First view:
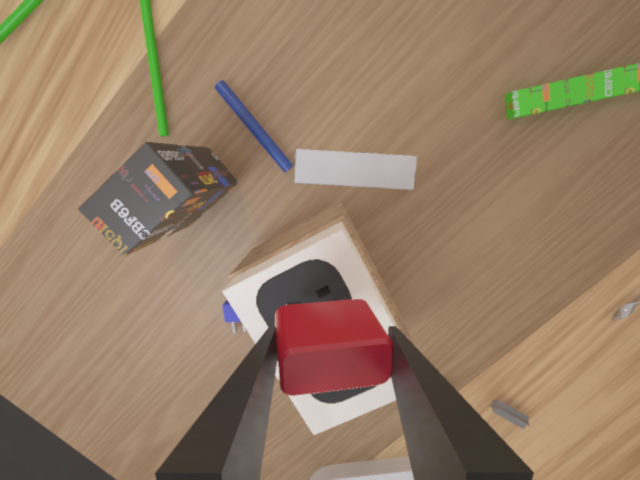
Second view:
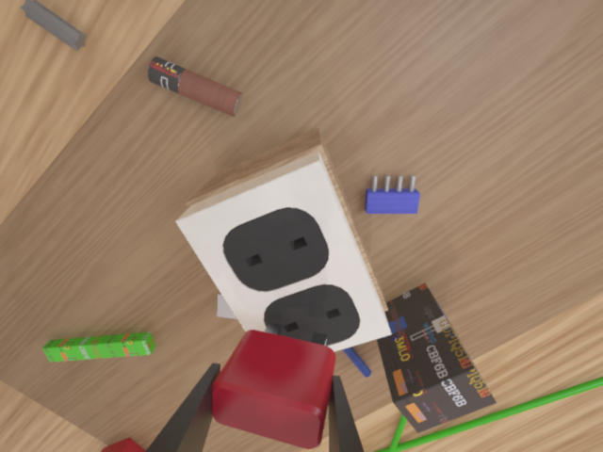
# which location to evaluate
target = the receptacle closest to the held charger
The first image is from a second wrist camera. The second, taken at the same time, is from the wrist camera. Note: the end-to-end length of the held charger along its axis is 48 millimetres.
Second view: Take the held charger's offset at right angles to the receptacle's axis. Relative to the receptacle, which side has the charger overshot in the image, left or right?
Left
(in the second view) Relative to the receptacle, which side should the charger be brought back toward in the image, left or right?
Right
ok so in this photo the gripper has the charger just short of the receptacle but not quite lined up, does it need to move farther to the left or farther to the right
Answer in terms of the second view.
farther to the right
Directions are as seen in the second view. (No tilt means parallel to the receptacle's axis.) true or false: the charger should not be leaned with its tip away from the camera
true
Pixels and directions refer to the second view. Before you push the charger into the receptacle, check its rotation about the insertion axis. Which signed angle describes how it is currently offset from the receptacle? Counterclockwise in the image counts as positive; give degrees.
-28°
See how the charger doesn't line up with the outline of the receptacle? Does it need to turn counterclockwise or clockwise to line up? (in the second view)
counterclockwise
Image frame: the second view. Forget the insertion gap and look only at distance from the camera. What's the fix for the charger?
Move it toward the camera.
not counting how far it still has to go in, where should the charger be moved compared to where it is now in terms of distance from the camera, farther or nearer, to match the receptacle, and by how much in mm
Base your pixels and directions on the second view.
nearer, 1.5 mm
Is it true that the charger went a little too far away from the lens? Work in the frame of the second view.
Yes
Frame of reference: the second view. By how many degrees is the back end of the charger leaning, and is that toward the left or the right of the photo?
12°, toward the left.
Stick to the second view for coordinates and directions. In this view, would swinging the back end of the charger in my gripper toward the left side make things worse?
Yes
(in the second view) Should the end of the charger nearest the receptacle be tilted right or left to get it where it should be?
left
